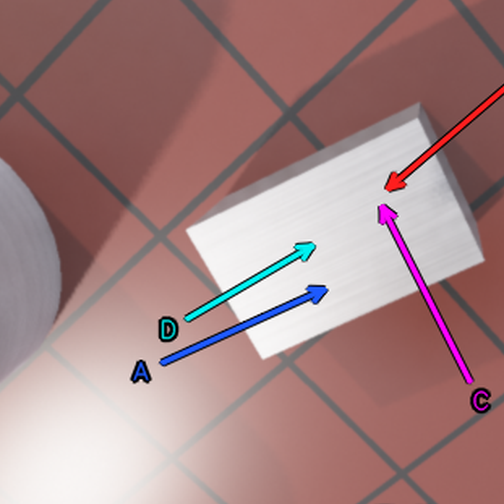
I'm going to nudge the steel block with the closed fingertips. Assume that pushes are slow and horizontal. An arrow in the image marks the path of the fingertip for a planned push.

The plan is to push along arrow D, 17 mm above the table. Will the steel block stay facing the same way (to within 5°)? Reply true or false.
true
